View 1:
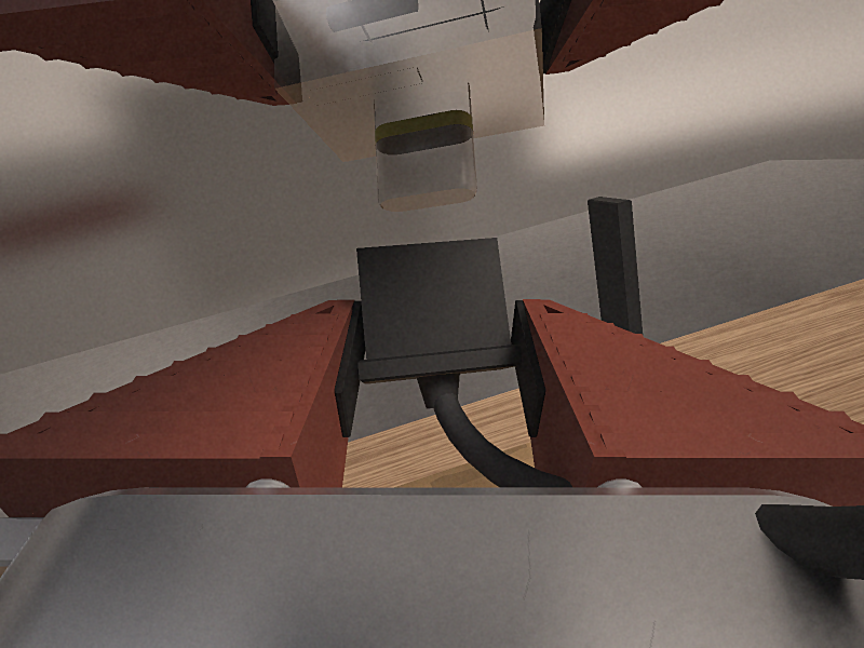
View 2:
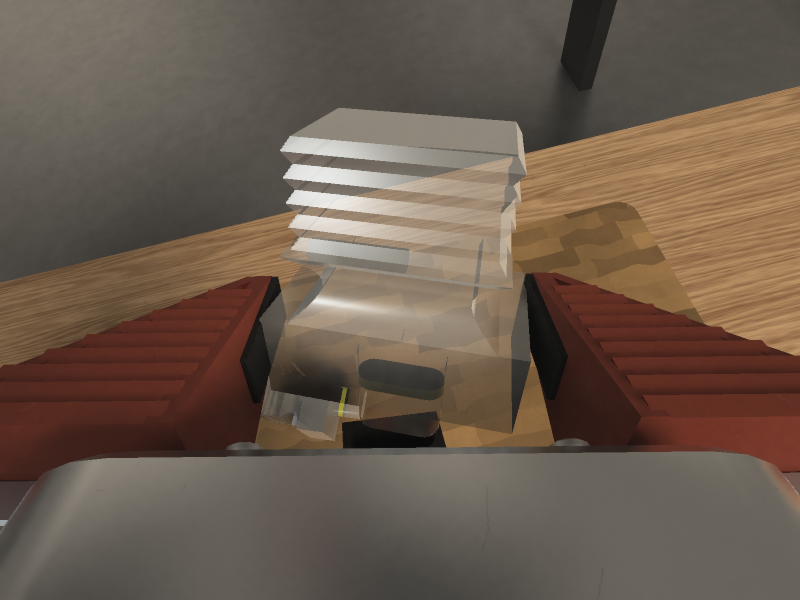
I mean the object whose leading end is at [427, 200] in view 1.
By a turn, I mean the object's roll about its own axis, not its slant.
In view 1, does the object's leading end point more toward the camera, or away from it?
Toward
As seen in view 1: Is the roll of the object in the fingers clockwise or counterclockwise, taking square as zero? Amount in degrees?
12 deg counterclockwise
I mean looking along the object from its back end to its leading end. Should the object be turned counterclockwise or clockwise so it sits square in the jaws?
Counterclockwise
